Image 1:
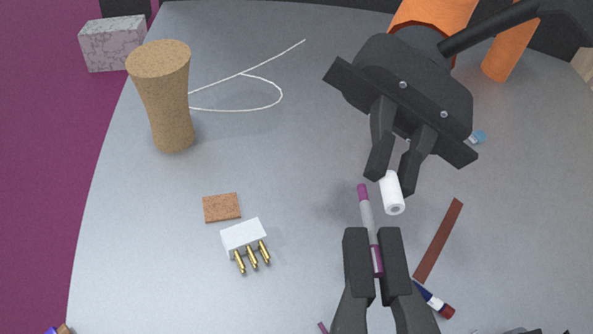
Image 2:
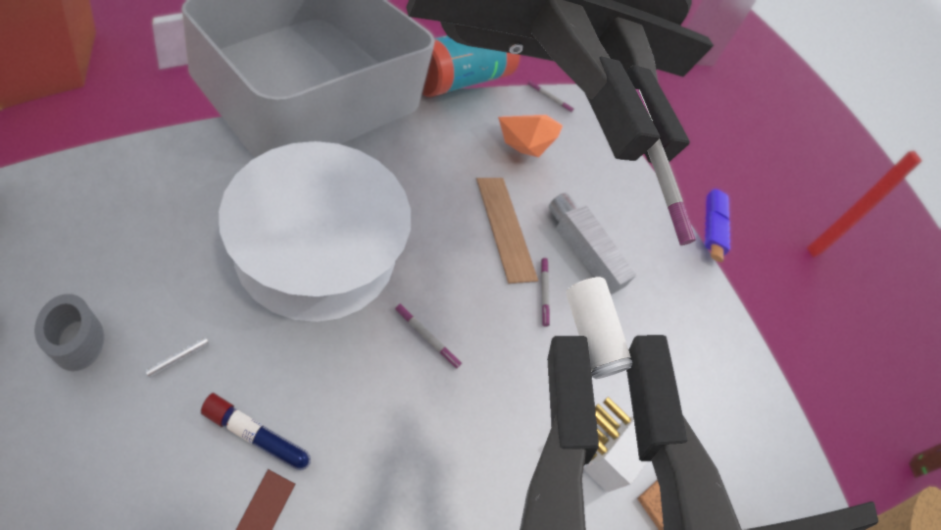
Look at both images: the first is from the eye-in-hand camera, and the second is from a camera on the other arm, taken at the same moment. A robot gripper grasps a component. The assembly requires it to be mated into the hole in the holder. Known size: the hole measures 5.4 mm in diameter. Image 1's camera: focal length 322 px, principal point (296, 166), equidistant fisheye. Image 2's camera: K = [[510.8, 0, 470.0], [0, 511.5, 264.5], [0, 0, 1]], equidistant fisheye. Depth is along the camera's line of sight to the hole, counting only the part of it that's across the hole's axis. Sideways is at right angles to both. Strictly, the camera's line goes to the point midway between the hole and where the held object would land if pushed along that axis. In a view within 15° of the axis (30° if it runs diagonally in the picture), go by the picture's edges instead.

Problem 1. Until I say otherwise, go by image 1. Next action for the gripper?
Tilt the component's back end 5° away from the viewer, pivoting on its tip. Shift the component 15 mm to the right and 27 mm away from the viewer. Then push it straight in.
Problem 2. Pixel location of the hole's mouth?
(395, 209)
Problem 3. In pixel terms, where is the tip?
(361, 186)
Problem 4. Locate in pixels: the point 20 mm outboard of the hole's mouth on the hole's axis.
(402, 241)
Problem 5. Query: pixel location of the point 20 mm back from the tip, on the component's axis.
(367, 218)
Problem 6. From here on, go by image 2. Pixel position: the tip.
(687, 242)
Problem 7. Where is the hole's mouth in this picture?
(585, 285)
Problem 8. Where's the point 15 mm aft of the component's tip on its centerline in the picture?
(670, 191)
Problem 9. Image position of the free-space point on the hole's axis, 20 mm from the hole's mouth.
(562, 219)
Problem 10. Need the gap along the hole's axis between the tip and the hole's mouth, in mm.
2
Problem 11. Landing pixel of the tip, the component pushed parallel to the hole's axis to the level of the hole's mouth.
(690, 248)
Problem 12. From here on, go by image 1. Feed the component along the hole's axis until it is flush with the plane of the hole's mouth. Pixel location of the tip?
(360, 183)
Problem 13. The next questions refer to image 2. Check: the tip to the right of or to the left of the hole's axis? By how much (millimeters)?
30 mm right
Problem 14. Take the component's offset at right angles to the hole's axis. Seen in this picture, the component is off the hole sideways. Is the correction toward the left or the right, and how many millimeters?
Toward the left, 30 mm
